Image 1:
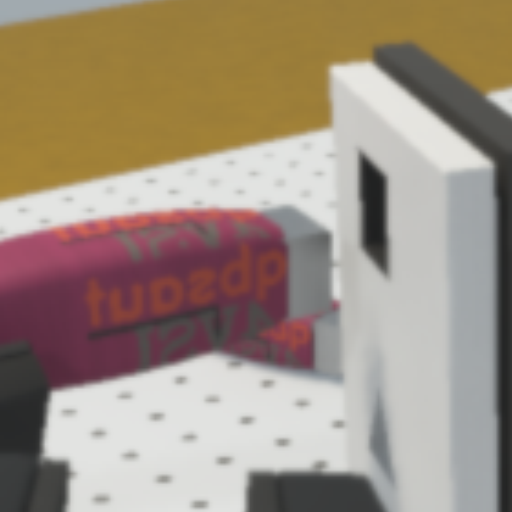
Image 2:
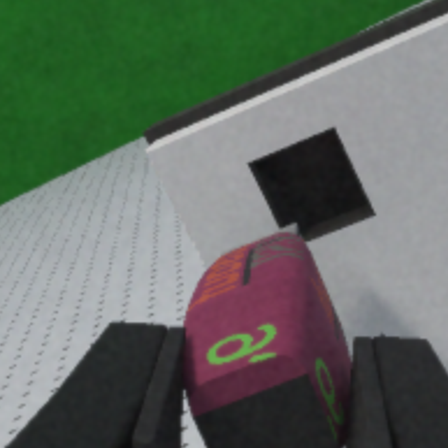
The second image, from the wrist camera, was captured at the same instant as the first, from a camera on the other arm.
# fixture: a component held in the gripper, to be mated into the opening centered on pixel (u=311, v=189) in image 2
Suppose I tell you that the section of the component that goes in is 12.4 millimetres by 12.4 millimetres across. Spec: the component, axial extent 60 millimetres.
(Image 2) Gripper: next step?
Swing the component's rear end 12.3° left and 6.1° down in the image, pivoting on its leading end. Twist it 3.4° counterclockwise, as seen from its rear end. Shift the component 4.7 mm right and 11.6 mm up in the image. Then guide it straight in.
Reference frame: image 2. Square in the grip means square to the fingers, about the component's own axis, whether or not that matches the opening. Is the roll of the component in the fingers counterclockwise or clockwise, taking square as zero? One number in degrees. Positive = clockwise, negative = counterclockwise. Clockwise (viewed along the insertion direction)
-25.6
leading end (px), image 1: (313, 256)
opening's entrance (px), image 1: (373, 213)
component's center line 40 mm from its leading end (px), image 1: (53, 309)
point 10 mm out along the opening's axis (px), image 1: (303, 221)
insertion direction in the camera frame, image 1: [0.97, -0.12, 0.19]
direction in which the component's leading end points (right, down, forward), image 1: [0.89, -0.20, 0.41]
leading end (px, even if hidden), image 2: (274, 272)
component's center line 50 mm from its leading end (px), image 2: (266, 393)
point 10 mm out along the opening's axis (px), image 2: (298, 209)
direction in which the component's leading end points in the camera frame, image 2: [-0.05, -0.25, 0.97]
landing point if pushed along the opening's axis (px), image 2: (283, 256)
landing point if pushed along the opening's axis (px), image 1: (358, 250)
